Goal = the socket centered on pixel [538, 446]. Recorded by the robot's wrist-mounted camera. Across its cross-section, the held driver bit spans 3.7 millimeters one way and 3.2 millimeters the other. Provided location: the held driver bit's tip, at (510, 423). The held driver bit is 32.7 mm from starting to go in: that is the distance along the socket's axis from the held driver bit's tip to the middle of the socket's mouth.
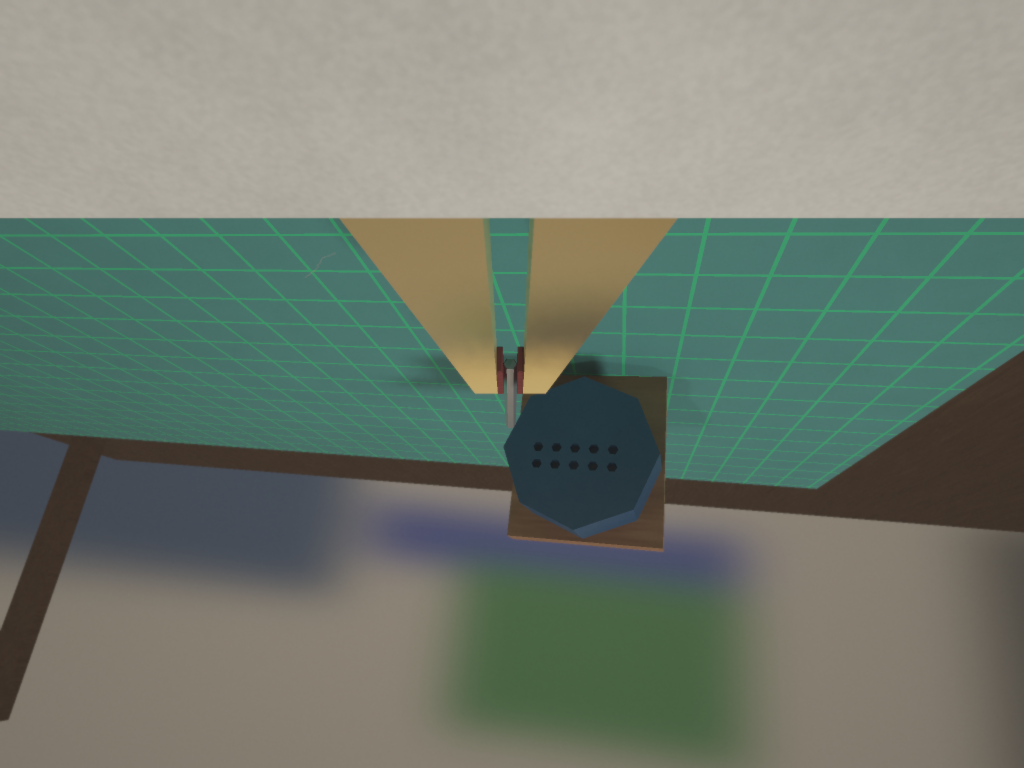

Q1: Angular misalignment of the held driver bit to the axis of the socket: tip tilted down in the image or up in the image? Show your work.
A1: Tip at (510, 423)
50 mm back along its center line: (510, 380)
If it were straight, that would be at (467, 371)
The difference has a component of 10.6 px down in the image
At about 3.24 px/mm, that's 10.6 / 3.24 = 3.3 mm
Its rear end leans asin(3.3 / 50) = 4° that way, so its tip points up in the image
Answer: Up
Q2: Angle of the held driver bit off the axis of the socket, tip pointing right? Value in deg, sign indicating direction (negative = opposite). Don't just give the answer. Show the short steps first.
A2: Tip at (510, 423)
50 mm back along its center line: (510, 380)
If it were straight, that would be at (467, 371)
The difference has a component of 41.5 px right
At about 3.39 px/mm, that's 41.5 / 3.39 = 12.2 mm
Its rear end leans asin(12.2 / 50) = 14° that way, so its tip points left
Answer: -14
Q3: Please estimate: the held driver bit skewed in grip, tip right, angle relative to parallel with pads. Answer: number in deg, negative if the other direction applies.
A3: 0
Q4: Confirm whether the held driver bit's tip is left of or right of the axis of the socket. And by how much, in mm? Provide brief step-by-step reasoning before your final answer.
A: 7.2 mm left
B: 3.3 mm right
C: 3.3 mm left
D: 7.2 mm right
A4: Tip at (510, 423), socket at (538, 446)
Gap along the axis ≈ 32.7 mm
Pushed straight in, it lands at (530, 447)
Its miss has a component of 7.9 px left
Scale that way ≈ 2.4 px/mm
Offset = 7.9 / 2.4 = 3.3 mm
Answer: C
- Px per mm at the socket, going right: 2.4
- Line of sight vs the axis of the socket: 20 degrees
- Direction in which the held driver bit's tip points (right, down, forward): [0.00, 0.31, 0.95]
